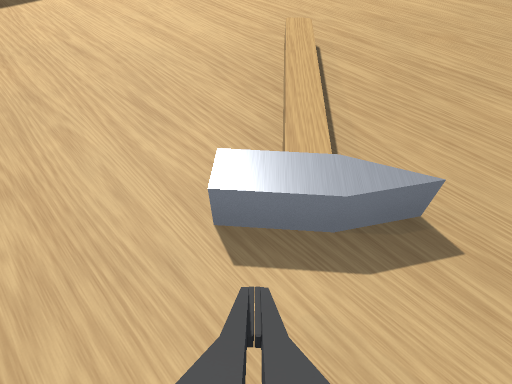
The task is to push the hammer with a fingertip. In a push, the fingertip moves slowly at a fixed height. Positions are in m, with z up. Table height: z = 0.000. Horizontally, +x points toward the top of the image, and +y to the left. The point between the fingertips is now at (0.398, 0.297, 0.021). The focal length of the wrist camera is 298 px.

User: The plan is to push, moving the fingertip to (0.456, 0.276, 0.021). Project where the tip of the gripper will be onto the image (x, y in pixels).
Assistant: (298, 178)

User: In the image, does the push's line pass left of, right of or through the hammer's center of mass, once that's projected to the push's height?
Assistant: Through it

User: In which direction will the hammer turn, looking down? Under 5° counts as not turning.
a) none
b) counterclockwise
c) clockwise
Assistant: a

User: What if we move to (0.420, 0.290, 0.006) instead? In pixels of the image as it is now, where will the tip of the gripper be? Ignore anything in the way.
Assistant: (270, 260)
